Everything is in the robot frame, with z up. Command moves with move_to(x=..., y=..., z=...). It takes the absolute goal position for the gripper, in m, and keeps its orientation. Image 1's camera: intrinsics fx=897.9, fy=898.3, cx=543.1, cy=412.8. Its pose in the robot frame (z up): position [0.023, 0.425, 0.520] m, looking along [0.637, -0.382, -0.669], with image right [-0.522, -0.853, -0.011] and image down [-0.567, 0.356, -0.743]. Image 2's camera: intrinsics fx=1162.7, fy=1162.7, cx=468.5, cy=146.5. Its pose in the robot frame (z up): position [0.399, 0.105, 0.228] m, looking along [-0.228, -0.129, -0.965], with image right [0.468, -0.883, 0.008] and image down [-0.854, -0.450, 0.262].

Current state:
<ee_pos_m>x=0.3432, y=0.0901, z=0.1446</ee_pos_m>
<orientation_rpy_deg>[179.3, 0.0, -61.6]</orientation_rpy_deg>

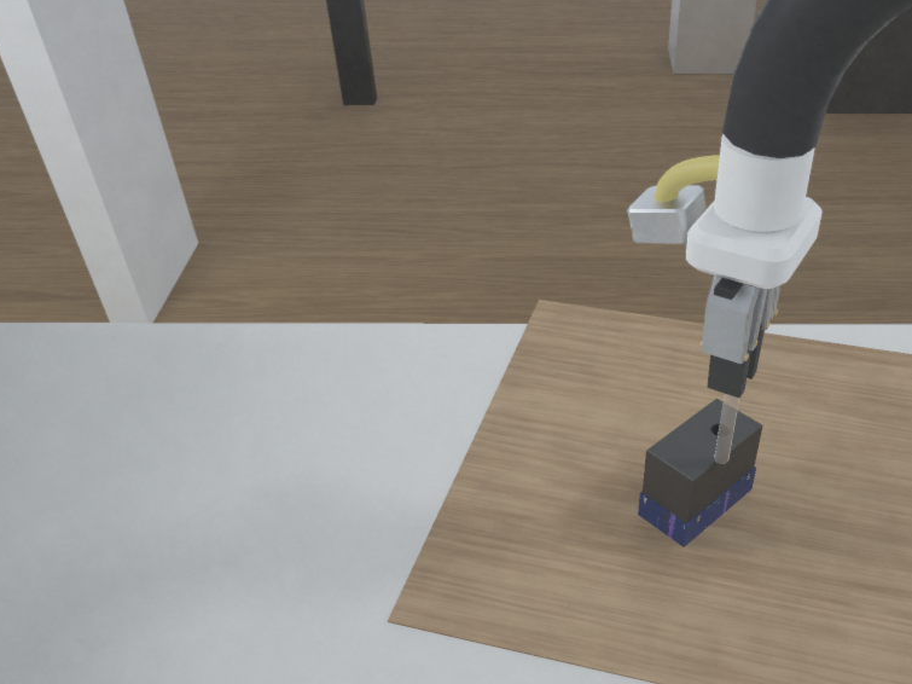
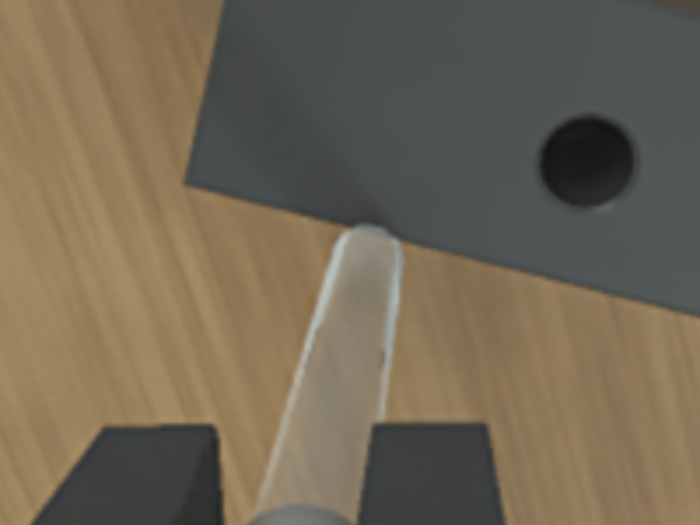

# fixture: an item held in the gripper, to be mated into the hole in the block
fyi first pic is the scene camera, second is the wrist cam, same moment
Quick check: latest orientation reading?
[179.3, 0.0, -61.6]
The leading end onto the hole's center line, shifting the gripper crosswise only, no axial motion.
move_to(x=0.3691, y=0.0687, z=0.1446)
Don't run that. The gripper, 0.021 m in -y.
move_to(x=0.3432, y=0.0691, z=0.1446)
